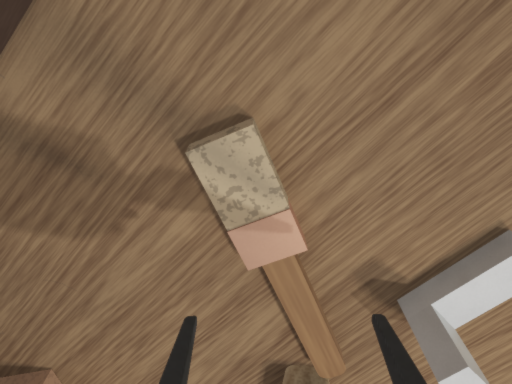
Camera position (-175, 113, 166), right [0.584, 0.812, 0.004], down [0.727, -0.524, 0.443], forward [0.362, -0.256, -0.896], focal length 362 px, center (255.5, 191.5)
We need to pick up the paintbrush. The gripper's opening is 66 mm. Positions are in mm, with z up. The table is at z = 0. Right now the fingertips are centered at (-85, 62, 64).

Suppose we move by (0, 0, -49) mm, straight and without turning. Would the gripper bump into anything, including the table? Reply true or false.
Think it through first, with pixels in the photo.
Path of the gripper's tip: (284, 318) to (277, 244)
Height above the table: 64 mm to 16 mm
Nothing is in the way.
Answer: false

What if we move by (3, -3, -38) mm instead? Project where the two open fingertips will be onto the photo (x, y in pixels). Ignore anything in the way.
(207, 264) and (345, 263)

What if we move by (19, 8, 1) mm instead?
(242, 341) and (412, 339)
